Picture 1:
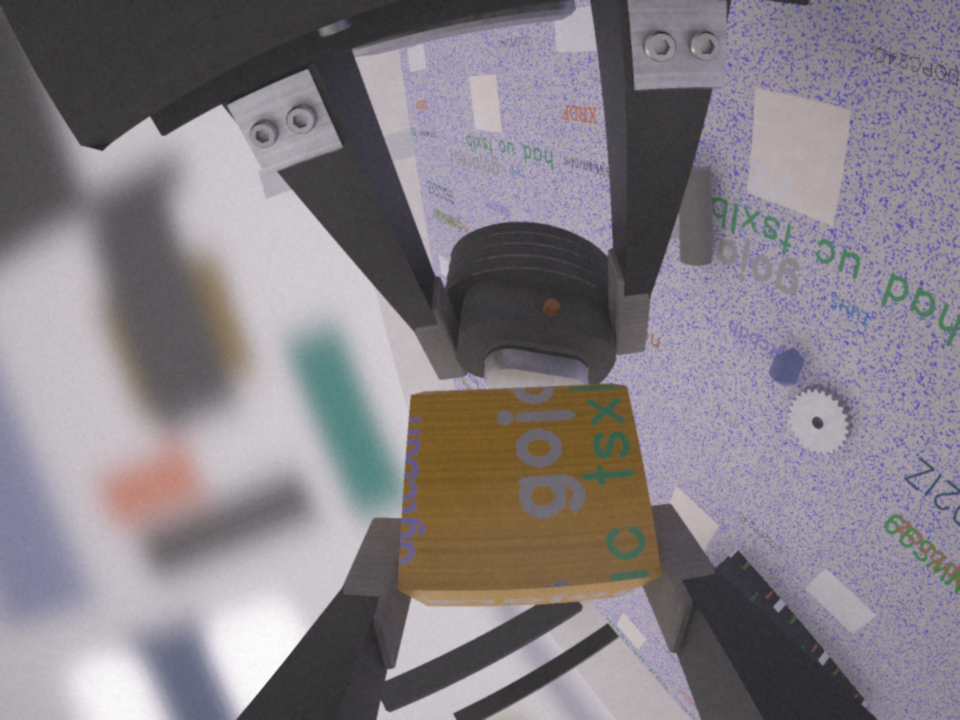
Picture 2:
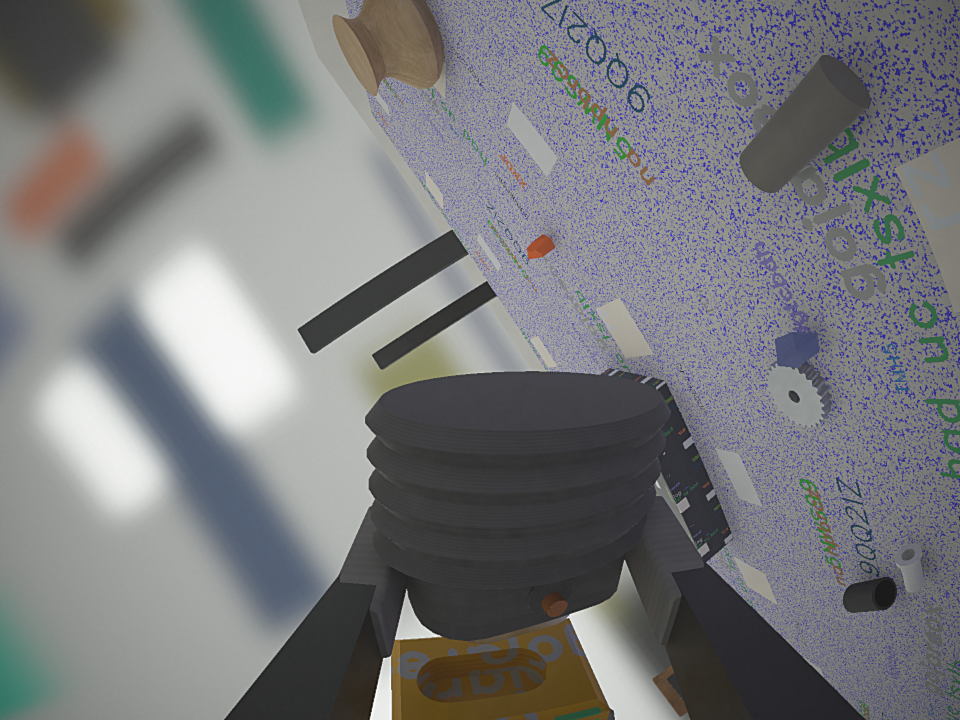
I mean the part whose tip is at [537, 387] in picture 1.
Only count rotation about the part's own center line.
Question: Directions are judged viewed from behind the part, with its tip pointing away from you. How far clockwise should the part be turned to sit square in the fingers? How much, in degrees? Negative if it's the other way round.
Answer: 23

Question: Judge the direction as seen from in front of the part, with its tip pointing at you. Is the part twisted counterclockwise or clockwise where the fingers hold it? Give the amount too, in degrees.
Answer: Clockwise, 23°

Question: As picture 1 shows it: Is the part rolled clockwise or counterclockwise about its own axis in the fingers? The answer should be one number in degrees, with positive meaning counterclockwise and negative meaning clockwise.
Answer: -23

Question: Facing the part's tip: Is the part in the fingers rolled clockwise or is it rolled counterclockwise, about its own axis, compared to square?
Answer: Clockwise
